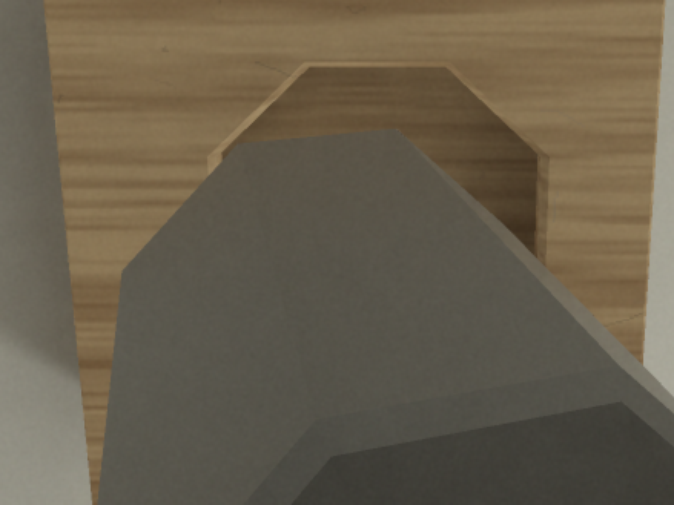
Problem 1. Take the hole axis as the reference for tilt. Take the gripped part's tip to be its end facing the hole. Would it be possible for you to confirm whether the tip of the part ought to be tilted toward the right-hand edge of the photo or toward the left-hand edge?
It ought to be tilted toward the right-hand edge.
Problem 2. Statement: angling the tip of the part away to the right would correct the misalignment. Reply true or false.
true
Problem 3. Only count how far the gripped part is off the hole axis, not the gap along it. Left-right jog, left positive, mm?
-4.9 mm
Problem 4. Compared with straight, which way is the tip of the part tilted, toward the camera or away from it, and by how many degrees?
Away from the camera, 10.6°
